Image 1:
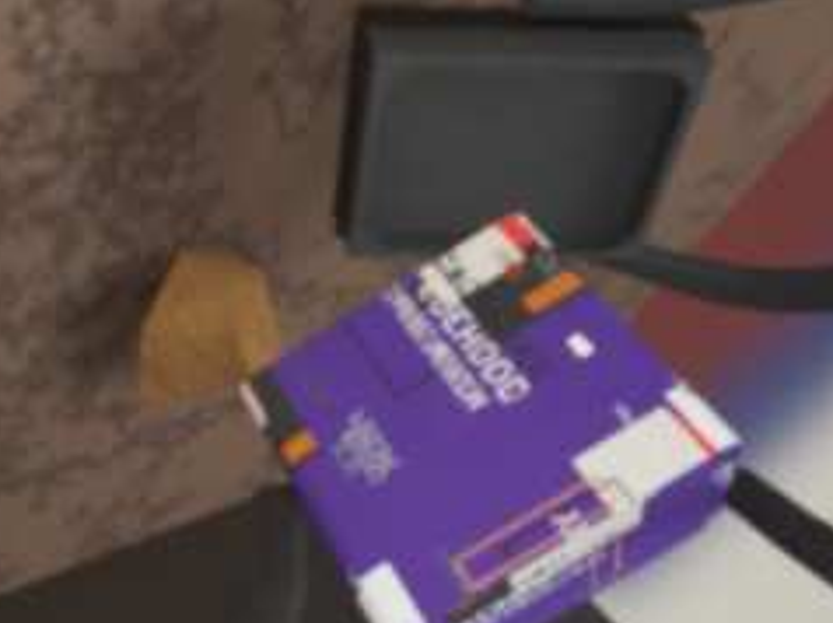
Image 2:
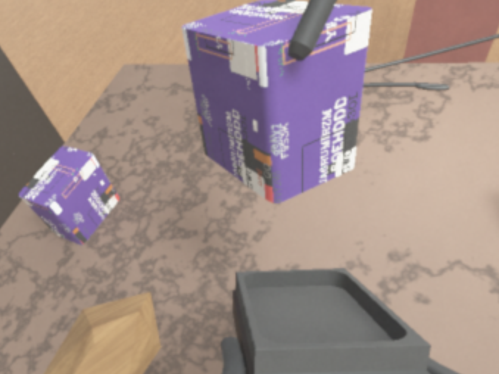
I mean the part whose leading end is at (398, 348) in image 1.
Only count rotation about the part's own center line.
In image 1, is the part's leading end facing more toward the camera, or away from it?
away

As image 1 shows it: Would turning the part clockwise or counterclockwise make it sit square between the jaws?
clockwise

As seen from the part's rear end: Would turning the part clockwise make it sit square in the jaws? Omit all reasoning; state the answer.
yes

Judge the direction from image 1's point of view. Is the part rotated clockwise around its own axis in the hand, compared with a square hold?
no

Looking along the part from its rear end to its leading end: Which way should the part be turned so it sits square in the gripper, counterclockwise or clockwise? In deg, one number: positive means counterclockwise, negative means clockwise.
-19
